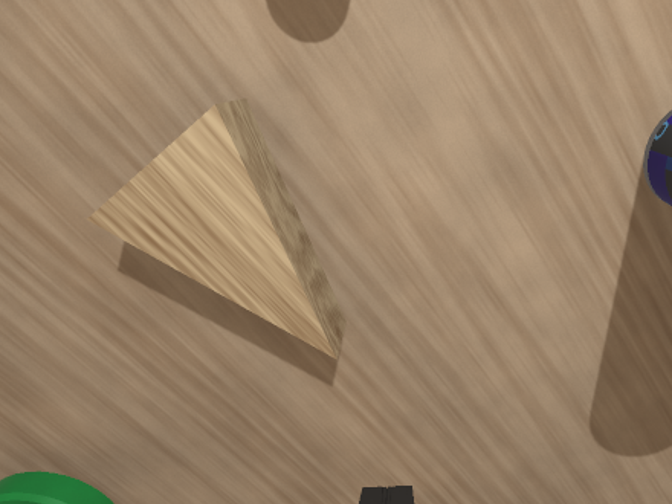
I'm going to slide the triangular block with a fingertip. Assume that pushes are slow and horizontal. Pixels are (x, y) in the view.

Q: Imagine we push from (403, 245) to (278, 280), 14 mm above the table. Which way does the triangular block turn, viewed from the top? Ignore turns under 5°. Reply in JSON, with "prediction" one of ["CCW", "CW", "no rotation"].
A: {"prediction": "CW"}
